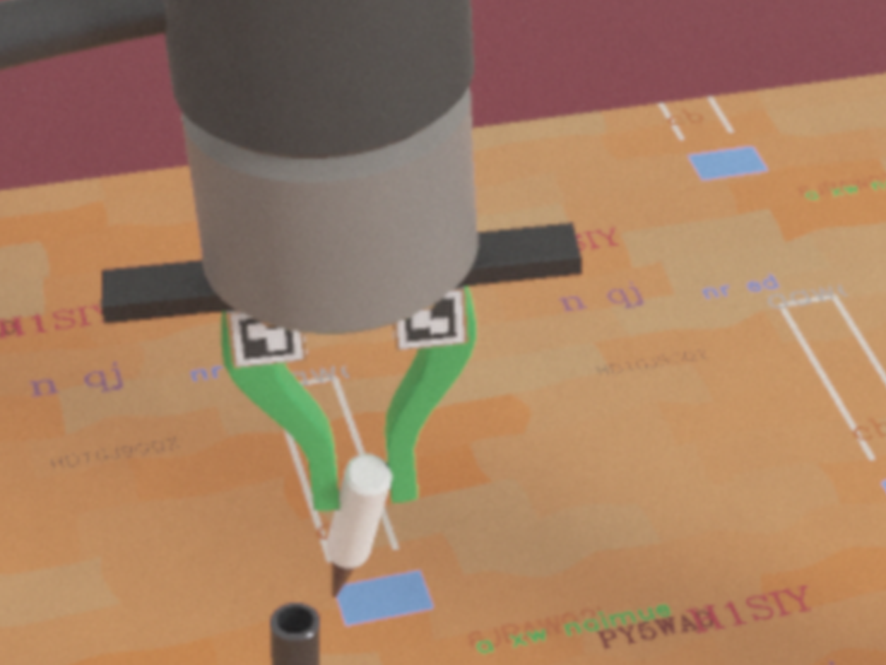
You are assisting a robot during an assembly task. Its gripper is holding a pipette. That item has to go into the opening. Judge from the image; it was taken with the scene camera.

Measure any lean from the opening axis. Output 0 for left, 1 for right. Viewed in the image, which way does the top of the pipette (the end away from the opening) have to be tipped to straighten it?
0
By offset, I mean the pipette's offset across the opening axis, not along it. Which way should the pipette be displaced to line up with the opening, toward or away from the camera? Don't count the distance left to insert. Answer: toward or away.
toward
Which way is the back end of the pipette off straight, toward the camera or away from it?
Toward the camera, by 18.2°.
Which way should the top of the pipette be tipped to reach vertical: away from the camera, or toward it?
away
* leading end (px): (334,595)
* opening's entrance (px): (295,620)
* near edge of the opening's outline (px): (295,634)
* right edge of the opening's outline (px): (313,619)
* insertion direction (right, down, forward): [-0.08, 0.78, 0.62]
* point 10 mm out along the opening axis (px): (294,594)
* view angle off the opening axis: 41.9°
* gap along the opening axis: 2.9 mm
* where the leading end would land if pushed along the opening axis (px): (334,602)
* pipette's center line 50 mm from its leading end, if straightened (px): (336,461)
